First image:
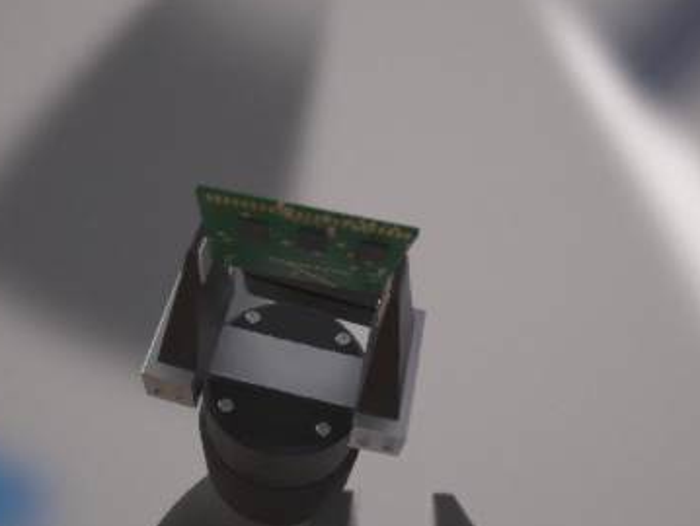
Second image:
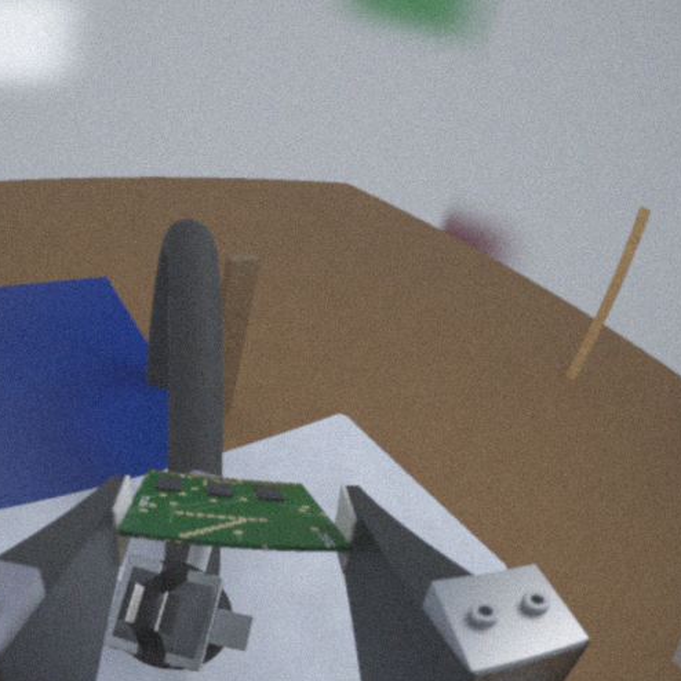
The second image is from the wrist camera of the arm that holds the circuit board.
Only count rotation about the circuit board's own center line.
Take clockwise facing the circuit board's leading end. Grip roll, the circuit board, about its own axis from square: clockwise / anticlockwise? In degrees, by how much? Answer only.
anticlockwise, 4°

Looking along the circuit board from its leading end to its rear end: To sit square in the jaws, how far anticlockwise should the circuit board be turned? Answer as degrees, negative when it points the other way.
-4
